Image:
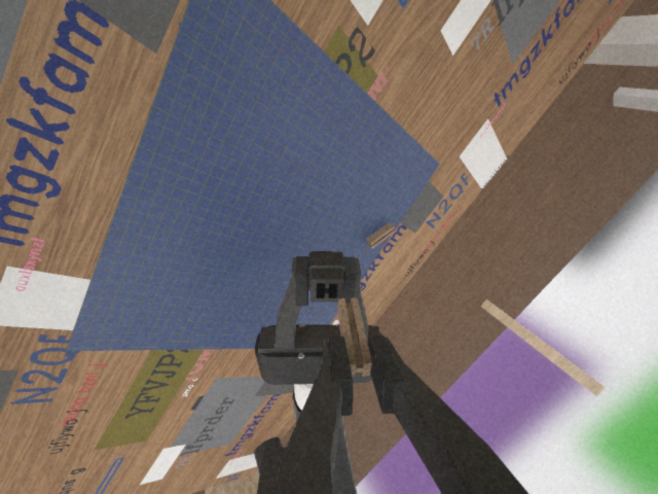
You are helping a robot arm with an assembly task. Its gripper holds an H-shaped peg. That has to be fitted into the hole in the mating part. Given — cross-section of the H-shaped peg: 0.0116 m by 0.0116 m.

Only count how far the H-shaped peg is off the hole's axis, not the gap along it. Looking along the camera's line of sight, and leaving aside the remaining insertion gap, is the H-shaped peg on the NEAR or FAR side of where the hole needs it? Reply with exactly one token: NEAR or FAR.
FAR

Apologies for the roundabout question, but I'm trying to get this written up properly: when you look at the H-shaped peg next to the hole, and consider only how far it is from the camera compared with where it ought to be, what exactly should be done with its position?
Move it closer to the camera

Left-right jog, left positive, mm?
11.6 mm

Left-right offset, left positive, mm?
-11.6 mm

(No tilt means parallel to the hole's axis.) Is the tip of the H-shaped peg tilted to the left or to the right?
The tip is tilted to the left.
